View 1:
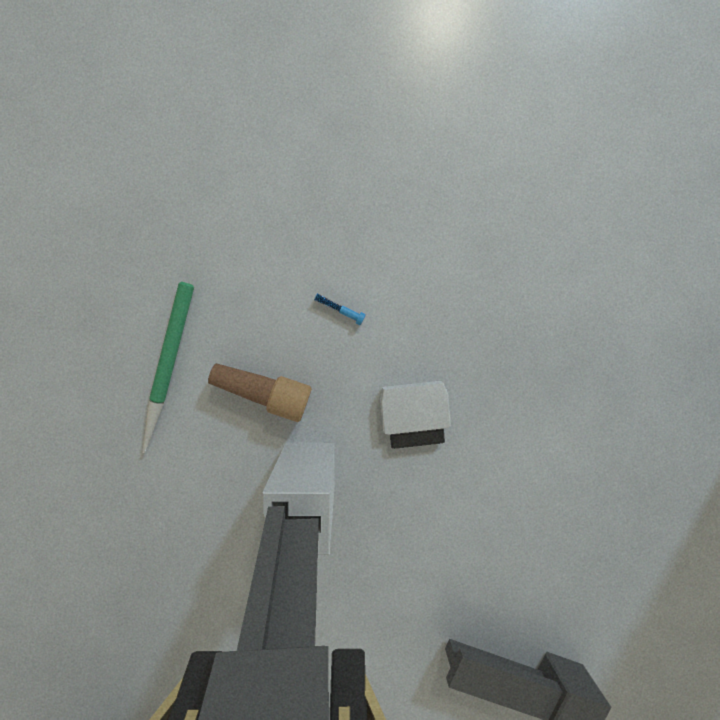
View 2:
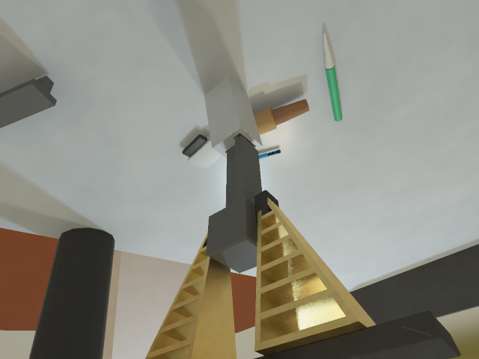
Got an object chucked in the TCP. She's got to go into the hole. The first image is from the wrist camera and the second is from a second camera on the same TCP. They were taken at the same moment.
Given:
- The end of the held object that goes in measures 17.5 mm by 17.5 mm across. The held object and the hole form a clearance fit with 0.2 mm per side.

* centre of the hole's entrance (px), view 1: (296, 524)
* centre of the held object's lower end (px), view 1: (293, 526)
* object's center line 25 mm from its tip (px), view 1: (287, 582)
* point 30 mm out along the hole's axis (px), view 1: (283, 577)
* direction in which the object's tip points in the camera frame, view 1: [-0.08, -0.29, 0.95]
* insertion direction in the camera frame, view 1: [-0.03, -0.12, 0.99]
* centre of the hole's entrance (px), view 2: (237, 147)
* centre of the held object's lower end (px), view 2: (239, 150)
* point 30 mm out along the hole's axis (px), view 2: (245, 182)
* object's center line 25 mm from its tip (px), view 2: (240, 177)
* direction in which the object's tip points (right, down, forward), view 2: [-0.01, -0.73, 0.69]
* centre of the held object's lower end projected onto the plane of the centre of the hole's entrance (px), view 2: (239, 147)
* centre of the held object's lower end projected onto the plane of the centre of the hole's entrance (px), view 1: (294, 522)
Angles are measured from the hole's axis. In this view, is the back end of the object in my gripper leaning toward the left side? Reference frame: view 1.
No
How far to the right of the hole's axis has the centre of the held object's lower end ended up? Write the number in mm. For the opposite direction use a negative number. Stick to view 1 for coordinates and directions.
-0.7
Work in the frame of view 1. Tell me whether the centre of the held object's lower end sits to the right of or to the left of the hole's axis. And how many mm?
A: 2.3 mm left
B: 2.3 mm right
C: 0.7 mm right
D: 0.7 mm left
D
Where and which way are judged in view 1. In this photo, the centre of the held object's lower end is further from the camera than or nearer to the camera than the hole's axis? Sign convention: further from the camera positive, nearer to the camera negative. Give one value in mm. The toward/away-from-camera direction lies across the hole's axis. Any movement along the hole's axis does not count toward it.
-0.6
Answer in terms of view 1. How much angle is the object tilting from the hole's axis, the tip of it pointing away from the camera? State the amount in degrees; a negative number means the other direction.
-9
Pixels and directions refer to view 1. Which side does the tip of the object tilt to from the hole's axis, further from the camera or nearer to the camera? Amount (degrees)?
9° nearer
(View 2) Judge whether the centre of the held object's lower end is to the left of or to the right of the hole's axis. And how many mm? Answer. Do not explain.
0.8 mm right
